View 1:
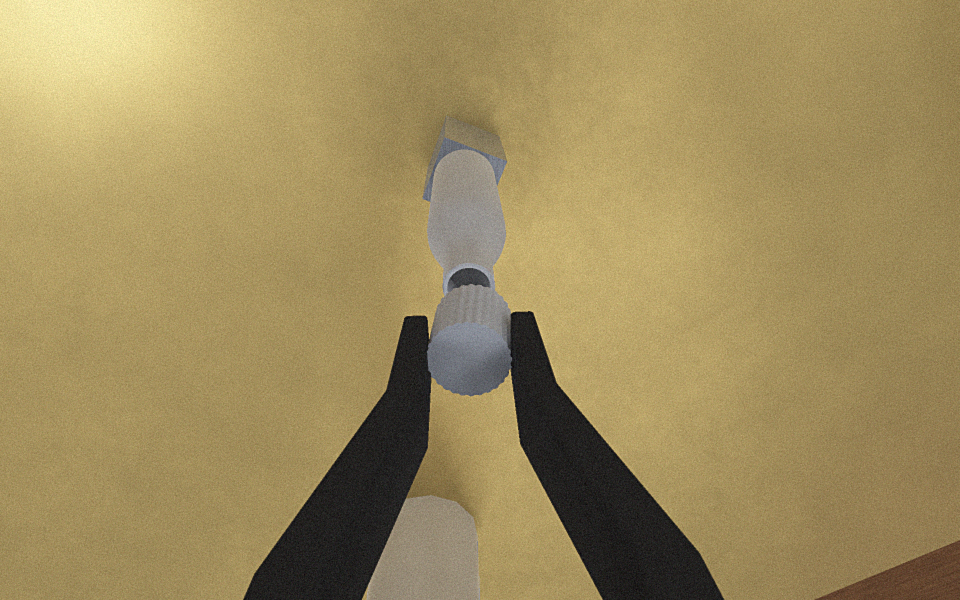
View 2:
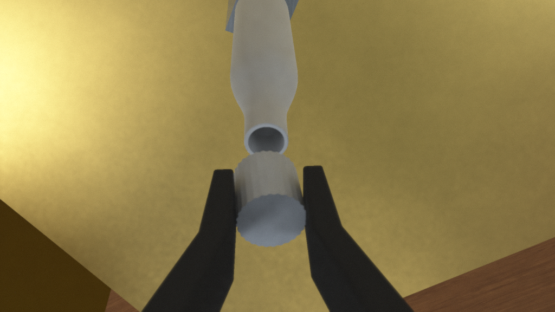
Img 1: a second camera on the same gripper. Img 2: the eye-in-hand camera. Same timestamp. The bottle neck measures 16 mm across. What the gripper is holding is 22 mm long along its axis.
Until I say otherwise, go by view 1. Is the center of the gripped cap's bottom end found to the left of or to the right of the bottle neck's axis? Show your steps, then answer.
Leading end at (473, 319), bottle neck at (468, 287)
Gap along the axis ≈ 20.4 mm
Pushed straight on, it lands at (471, 288)
Its miss has a component of 2.7 px to the right
Scale that way ≈ 3.29 px/mm
Offset = 2.7 / 3.29 = 0.8 mm
=> Right
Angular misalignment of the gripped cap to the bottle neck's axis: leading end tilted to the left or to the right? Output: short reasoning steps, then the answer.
Leading end at (473, 319)
20 mm back along its center line: (469, 356)
If it were straight, that would be at (475, 356)
The difference has a component of 6.2 px to the left
At about 4.07 px/mm, that's 6.2 / 4.07 = 1.5 mm
Its back end leans asin(1.5 / 20) = 4° that way, so its leading end points to the right
=> Right
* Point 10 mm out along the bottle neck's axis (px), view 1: (469, 302)
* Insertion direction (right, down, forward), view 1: [-0.03, -0.43, 0.90]
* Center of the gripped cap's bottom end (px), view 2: (265, 177)
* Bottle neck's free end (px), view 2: (266, 142)
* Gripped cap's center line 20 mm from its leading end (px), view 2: (271, 217)
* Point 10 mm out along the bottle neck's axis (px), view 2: (266, 158)
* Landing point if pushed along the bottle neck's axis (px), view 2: (263, 141)
